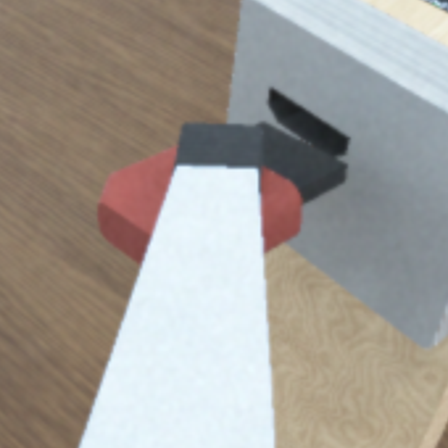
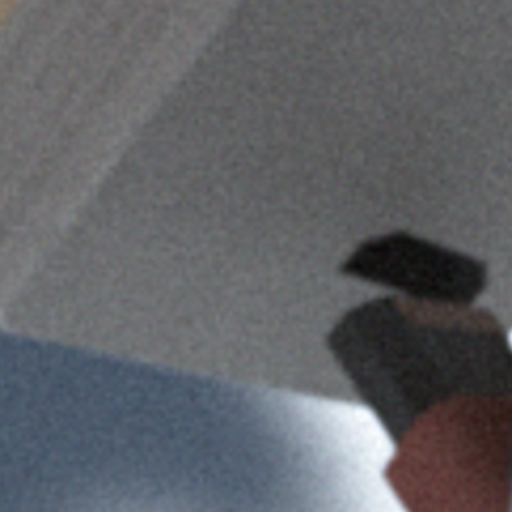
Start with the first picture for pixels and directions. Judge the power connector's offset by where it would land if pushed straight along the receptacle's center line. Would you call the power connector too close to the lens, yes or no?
Yes
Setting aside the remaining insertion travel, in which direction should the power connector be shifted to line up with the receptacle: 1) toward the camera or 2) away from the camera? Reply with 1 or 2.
2
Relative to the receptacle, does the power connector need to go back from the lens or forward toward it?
Back from the lens, 5.9 mm.
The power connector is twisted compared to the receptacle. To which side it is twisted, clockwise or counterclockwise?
Counterclockwise
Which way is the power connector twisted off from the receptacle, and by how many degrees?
Counterclockwise, 8°
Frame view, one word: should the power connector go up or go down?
up
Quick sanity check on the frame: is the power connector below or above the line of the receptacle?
Below
